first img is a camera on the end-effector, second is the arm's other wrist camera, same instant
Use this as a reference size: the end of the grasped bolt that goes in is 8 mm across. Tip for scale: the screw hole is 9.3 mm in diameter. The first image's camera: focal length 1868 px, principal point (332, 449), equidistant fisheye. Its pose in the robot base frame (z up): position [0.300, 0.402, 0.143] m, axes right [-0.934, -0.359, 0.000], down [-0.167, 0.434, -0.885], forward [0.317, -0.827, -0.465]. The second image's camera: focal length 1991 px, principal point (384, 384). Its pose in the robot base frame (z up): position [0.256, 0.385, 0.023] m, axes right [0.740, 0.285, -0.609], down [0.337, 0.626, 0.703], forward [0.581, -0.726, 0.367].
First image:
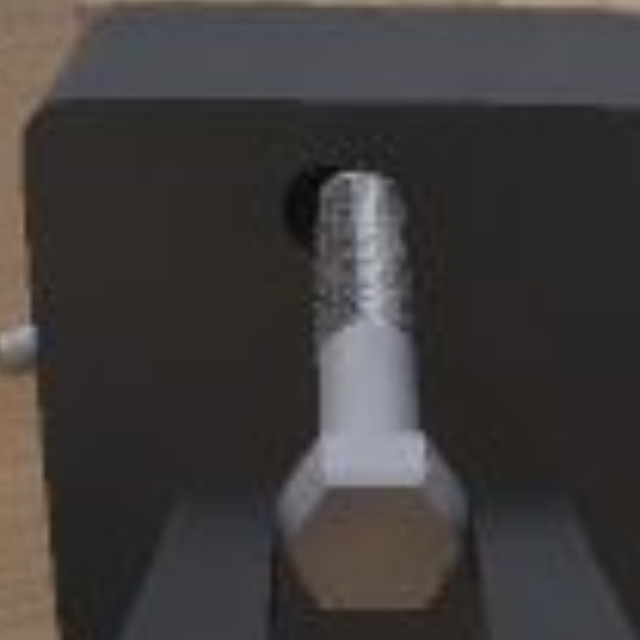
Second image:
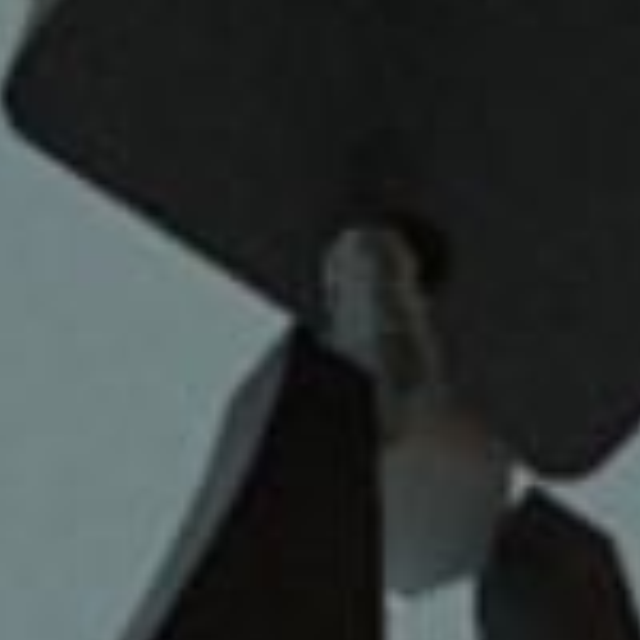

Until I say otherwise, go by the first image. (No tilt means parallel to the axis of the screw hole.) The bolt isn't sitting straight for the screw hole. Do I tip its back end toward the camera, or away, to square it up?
Toward

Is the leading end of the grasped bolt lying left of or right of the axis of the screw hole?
right

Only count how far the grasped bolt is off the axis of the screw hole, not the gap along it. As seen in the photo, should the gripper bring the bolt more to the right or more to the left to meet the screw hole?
It should bring it more to the left.

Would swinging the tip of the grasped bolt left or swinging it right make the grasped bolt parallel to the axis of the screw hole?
right
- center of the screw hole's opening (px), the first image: (329, 210)
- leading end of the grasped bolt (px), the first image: (359, 206)
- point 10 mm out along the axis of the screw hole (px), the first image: (325, 248)
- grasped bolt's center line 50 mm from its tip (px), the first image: (372, 523)
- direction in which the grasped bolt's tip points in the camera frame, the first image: [-0.01, -0.56, 0.83]
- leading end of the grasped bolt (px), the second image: (368, 263)
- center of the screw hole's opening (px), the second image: (402, 258)
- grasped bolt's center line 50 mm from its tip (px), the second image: (412, 499)
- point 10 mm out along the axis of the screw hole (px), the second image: (407, 307)
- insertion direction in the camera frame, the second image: [-0.03, -0.49, 0.87]
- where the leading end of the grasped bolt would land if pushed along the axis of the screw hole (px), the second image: (368, 252)
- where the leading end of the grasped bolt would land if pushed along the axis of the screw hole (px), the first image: (360, 197)

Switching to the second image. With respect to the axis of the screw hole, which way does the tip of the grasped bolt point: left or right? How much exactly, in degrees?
left, 2°

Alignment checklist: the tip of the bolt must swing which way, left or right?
right
